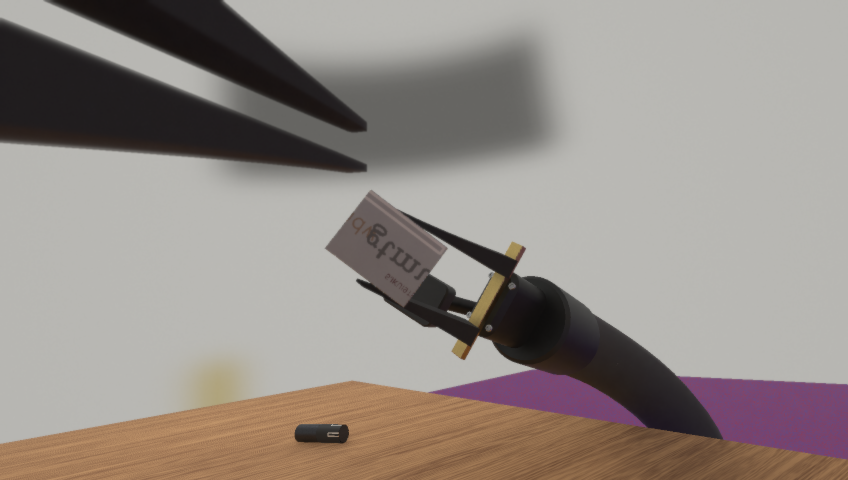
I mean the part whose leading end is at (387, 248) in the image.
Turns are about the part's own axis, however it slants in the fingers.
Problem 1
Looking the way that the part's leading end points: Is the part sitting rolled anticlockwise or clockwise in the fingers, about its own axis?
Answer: Anticlockwise
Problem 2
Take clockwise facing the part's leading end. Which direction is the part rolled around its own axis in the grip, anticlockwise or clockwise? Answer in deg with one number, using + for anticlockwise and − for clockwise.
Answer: -8
